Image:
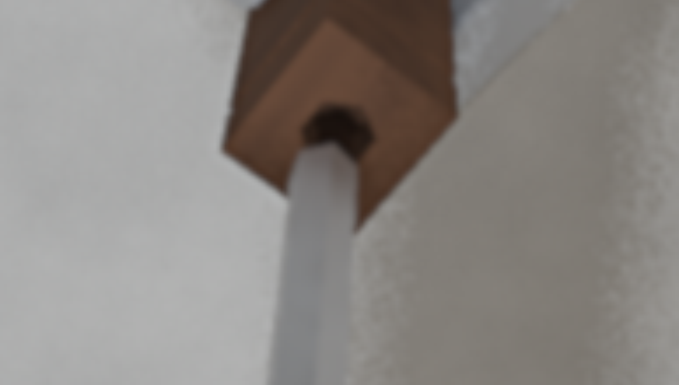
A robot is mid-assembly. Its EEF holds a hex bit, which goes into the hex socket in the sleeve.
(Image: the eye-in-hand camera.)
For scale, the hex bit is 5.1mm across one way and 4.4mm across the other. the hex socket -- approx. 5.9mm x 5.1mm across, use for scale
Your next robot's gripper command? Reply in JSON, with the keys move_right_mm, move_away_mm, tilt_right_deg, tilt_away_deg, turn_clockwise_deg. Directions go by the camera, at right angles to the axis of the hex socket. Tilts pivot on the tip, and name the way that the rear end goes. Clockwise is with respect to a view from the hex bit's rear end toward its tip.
{"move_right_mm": 0.9, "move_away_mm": -1.4, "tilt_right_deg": 0, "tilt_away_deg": 0, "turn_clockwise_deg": 21}
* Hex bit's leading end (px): (323, 172)
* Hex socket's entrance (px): (338, 134)
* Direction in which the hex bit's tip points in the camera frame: [0.09, -0.53, 0.84]
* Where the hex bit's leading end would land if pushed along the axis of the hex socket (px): (325, 151)
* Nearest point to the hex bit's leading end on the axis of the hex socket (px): (336, 155)
